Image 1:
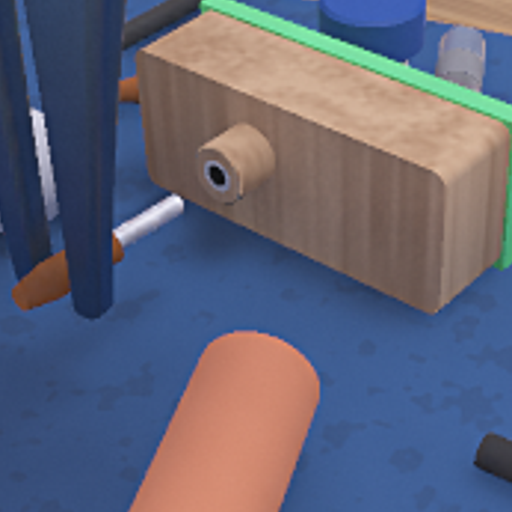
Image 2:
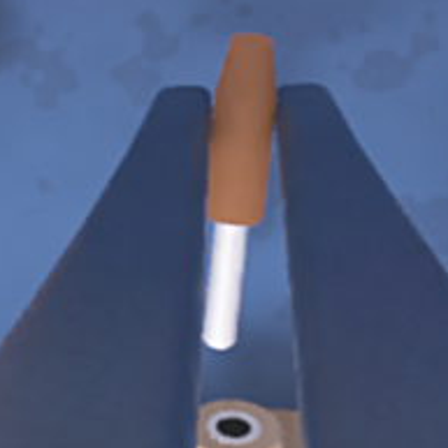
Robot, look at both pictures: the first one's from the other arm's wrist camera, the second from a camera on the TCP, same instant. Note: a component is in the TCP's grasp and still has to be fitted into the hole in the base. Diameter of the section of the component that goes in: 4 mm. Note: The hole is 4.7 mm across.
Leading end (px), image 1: [179, 203]
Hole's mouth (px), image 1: [217, 175]
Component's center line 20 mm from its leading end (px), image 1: [102, 249]
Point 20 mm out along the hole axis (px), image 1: [149, 221]
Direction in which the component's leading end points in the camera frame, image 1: [0.68, -0.51, 0.53]
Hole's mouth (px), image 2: [233, 427]
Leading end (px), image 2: [218, 342]
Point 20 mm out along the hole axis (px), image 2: [240, 291]
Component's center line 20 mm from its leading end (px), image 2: [234, 197]
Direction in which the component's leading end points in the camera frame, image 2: [-0.07, 0.94, 0.32]
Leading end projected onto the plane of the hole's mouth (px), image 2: [214, 435]
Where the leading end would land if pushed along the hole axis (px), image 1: [225, 171]
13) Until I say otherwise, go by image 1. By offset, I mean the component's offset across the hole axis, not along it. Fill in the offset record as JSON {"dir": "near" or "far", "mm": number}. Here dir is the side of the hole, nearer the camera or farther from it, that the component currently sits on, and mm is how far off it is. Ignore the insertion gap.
{"dir": "near", "mm": 3.1}
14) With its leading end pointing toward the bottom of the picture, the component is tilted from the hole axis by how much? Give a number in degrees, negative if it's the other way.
2
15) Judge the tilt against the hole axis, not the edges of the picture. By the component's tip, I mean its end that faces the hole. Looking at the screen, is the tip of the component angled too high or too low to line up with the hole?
Too low
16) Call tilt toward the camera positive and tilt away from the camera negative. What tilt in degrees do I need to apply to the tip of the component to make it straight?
-2°
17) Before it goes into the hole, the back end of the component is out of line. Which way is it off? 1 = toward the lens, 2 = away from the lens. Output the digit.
2
